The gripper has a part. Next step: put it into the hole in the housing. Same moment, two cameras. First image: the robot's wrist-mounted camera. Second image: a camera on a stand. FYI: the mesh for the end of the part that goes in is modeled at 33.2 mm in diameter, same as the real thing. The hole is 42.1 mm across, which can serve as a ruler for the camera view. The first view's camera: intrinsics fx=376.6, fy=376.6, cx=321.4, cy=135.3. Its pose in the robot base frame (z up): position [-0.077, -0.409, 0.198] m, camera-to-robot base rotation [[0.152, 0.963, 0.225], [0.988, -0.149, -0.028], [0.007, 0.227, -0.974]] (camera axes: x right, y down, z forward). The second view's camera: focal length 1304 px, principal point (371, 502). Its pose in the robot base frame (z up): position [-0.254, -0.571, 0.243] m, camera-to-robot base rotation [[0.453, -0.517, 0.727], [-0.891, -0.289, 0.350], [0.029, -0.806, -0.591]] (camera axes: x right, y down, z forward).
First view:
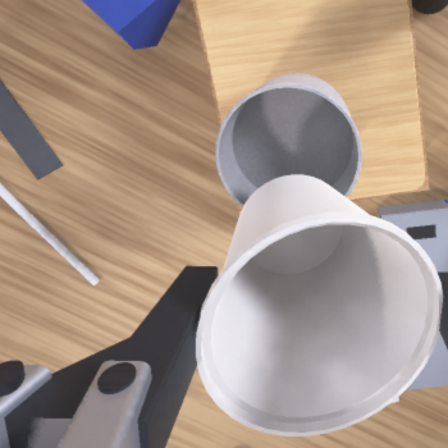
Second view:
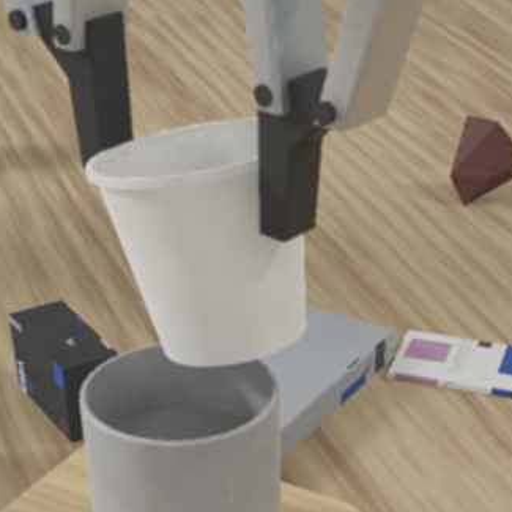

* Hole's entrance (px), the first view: (288, 157)
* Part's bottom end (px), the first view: (293, 226)
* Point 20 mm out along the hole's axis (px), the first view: (282, 180)
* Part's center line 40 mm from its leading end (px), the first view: (323, 316)
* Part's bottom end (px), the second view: (235, 337)
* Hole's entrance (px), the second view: (180, 389)
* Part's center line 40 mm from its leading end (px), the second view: (200, 168)
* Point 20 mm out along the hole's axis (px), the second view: (174, 309)
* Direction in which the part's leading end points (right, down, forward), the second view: [0.14, 0.87, 0.47]
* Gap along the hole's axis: 3.7 mm
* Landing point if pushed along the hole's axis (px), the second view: (235, 351)
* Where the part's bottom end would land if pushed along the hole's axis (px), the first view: (294, 220)

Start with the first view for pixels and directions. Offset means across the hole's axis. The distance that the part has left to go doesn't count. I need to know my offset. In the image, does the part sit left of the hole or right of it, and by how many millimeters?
Right of it, 5.4 mm

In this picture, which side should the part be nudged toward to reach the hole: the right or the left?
It should be nudged toward the left.

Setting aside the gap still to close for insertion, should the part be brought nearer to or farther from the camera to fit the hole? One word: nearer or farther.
nearer

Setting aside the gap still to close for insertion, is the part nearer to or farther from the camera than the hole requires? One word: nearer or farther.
farther

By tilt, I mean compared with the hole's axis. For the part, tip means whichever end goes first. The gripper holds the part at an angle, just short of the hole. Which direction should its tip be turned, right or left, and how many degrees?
Right, 12.4 degrees

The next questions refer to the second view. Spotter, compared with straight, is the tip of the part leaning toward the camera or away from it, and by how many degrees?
Toward the camera, 9.1°

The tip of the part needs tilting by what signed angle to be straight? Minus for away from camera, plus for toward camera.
-9.1°
